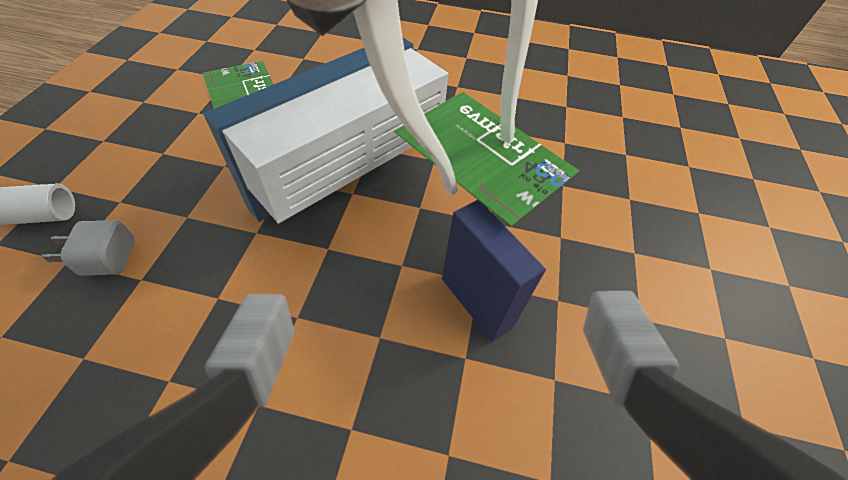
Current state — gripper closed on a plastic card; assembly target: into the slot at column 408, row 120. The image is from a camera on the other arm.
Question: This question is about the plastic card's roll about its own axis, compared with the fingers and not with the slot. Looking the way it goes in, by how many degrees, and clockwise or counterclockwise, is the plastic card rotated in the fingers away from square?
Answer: It's rotated 17° clockwise away from square.

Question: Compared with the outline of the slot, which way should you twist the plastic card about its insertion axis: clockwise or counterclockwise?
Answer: Twist it clockwise.

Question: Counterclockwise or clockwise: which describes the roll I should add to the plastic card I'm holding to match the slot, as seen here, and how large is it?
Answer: Clockwise, 2°.

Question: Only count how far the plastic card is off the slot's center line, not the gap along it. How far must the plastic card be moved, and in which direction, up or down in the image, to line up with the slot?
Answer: 12.4 mm down

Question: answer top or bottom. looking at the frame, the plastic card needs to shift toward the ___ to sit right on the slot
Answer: bottom

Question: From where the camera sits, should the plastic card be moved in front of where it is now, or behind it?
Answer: behind
